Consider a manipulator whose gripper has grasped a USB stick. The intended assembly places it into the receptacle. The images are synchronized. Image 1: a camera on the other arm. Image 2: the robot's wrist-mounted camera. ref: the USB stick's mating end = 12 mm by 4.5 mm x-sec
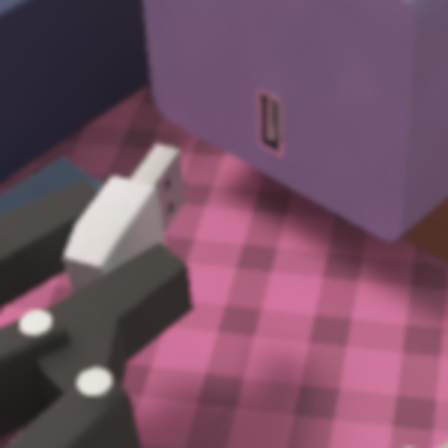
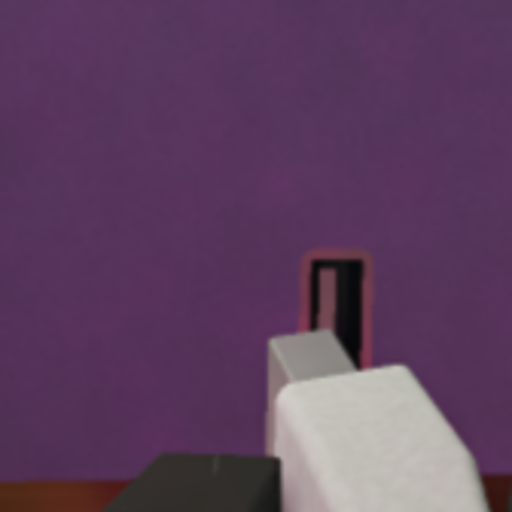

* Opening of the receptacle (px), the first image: [270, 123]
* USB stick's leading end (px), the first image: [171, 173]
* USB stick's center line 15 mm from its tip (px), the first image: [133, 228]
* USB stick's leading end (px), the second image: [298, 416]
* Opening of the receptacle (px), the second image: [335, 326]
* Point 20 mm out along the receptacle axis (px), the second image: [305, 431]
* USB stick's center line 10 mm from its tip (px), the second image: [333, 485]
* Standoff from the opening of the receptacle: 25.6 mm
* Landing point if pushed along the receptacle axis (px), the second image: [339, 285]
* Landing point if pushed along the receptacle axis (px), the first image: [270, 108]

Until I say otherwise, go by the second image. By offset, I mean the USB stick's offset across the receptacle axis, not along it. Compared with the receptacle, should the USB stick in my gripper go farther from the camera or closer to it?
It should go farther from the camera.

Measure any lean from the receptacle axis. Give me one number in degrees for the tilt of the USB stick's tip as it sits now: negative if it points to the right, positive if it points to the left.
+20°

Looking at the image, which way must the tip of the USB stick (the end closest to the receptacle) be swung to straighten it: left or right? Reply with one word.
right

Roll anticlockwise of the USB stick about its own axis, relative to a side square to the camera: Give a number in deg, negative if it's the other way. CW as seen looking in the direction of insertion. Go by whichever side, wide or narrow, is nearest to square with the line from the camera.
-26
